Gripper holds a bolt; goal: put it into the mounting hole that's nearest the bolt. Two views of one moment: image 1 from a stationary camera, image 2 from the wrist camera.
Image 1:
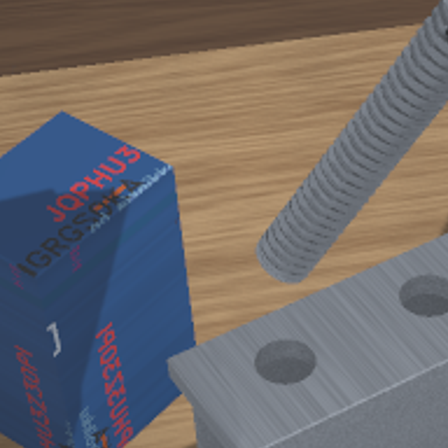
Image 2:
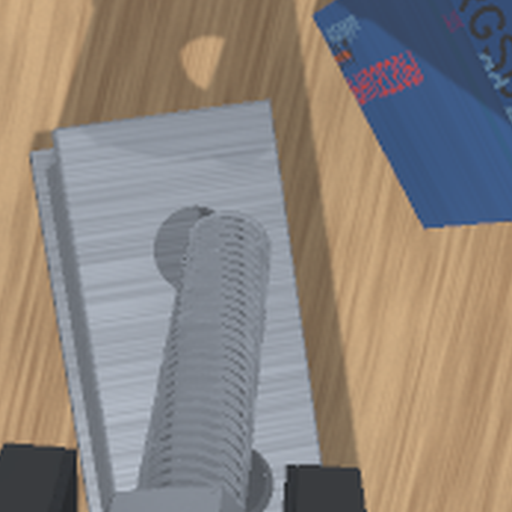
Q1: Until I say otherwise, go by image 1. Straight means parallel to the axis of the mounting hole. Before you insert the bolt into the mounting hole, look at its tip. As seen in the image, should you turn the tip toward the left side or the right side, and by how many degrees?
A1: The right side, 31 degrees
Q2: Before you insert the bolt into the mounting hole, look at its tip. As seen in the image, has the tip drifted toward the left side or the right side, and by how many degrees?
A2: The left side, 31 degrees
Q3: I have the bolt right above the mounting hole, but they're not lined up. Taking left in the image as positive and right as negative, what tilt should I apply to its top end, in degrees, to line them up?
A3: 31°
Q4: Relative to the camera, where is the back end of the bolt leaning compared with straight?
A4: Toward the camera
